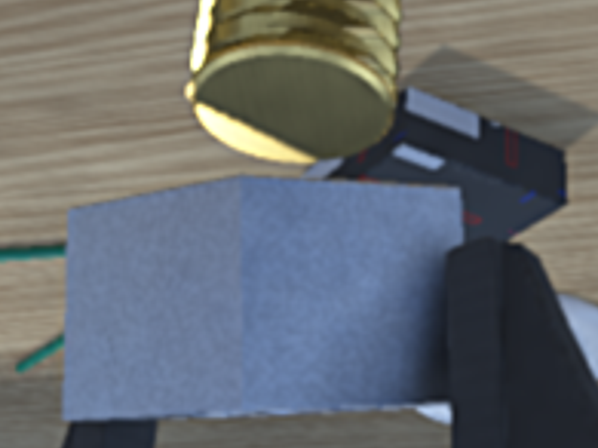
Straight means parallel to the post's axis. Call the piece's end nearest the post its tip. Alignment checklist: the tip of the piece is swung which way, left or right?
left

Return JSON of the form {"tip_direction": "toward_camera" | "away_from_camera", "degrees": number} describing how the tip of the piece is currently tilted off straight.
{"tip_direction": "toward_camera", "degrees": 18}

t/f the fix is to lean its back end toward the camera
true
